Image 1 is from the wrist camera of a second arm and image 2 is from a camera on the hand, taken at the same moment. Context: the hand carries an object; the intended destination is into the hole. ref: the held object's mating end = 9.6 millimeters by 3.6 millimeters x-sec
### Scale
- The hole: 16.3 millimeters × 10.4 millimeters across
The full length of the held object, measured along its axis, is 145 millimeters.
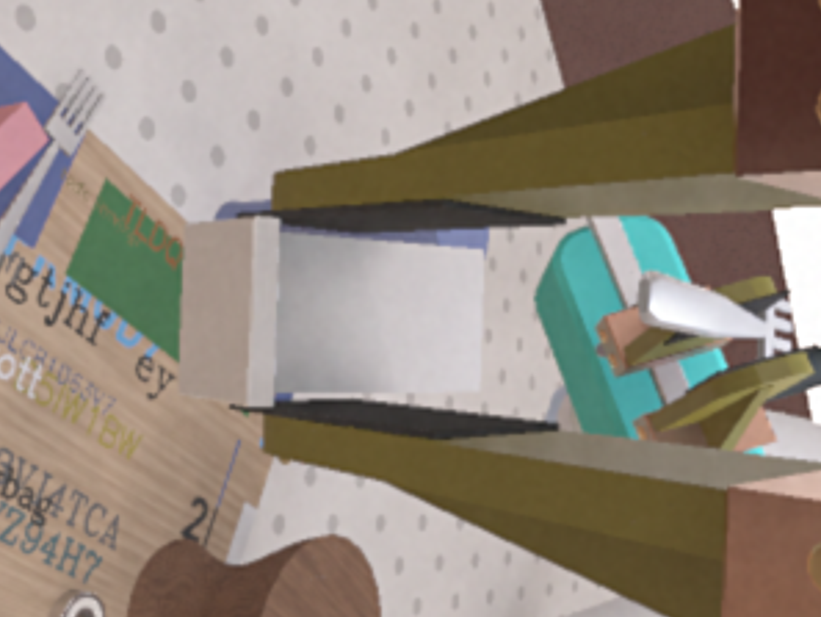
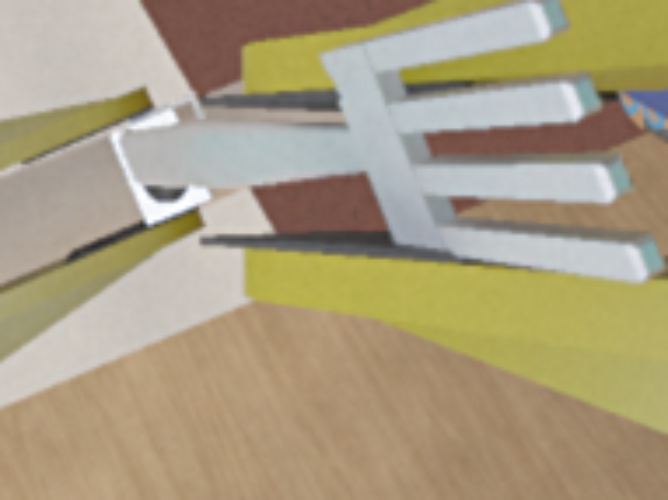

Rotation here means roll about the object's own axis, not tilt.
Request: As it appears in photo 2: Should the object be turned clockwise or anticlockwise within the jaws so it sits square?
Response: Clockwise
